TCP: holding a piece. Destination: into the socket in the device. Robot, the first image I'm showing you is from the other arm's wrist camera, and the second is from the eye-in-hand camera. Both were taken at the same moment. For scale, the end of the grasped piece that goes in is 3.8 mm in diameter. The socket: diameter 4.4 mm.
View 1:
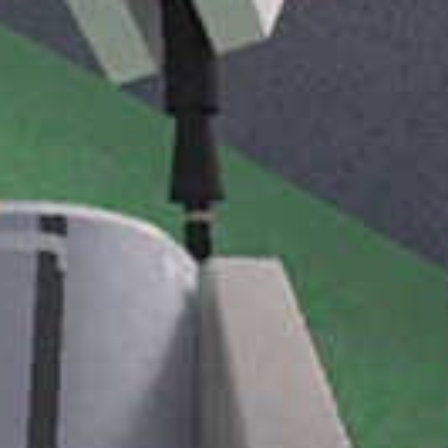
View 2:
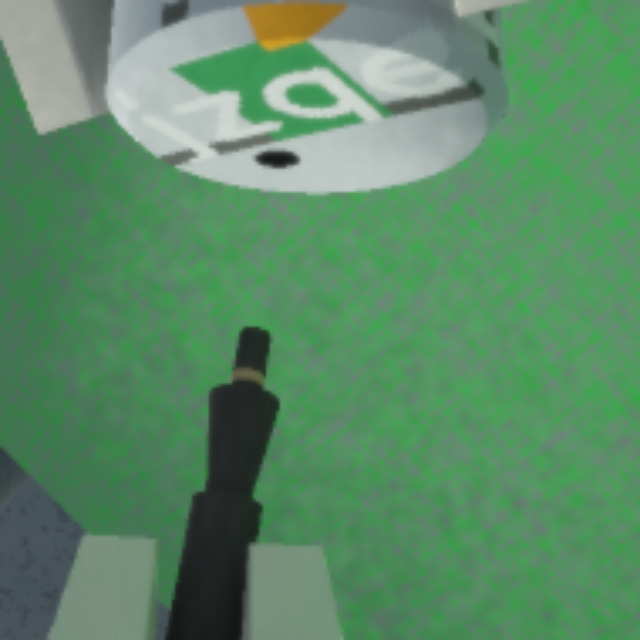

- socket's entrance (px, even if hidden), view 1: [88, 274]
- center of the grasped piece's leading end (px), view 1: [198, 261]
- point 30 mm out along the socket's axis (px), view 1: [94, 52]
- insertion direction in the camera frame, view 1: [-0.06, 0.86, -0.51]
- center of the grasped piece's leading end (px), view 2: [255, 334]
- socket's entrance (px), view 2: [277, 159]
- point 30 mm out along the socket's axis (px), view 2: [266, 482]
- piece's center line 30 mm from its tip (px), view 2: [214, 579]
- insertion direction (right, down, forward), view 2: [0.06, -0.98, 0.18]
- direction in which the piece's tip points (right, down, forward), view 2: [0.18, -0.88, 0.44]
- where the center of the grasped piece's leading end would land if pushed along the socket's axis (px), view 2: [258, 249]
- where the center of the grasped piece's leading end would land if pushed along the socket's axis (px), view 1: [199, 333]

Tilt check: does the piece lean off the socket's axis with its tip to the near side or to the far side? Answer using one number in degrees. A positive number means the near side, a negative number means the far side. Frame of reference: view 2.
-16

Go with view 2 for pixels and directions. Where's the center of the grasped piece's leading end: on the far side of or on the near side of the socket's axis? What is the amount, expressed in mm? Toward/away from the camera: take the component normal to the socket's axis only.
far side, 28.1 mm

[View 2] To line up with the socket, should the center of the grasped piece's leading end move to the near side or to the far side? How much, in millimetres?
near side, 28.1 mm

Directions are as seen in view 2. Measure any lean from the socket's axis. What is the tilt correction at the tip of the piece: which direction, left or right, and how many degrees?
Left, 6°

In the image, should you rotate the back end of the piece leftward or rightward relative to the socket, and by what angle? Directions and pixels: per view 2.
Rightward, 6°
